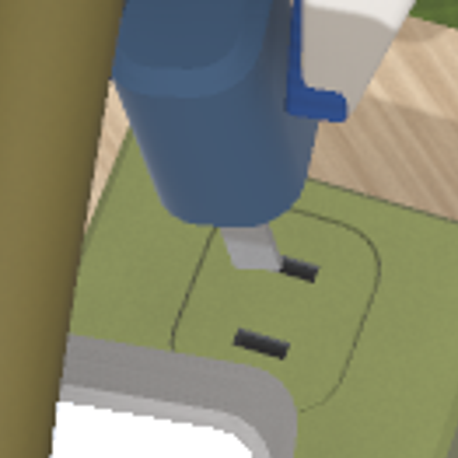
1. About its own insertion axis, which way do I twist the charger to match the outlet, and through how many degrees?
Clockwise, through 8 degrees.
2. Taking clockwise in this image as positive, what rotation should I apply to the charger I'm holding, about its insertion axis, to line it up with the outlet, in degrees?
+8°
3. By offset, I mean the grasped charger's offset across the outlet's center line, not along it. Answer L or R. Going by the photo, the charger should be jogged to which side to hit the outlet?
R
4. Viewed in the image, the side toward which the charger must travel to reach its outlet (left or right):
Right
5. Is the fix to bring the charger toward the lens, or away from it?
Away from the lens, 1.0 mm.
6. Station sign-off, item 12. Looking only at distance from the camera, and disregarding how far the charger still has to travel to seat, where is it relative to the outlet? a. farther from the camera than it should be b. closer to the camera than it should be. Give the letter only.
b
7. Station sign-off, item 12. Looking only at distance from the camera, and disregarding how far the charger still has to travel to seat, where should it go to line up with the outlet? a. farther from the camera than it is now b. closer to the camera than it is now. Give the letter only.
a
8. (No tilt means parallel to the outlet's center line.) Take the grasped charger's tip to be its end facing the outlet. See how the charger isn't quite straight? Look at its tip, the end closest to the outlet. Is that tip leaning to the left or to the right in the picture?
Right
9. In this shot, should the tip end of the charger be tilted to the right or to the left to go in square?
It should be tilted to the left.
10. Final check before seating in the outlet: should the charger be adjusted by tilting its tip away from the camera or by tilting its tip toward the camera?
It should be adjusted by tilting its tip 4° away from the camera.
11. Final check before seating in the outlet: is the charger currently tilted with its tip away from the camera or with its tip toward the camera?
It is tilted with its tip 4° toward the camera.
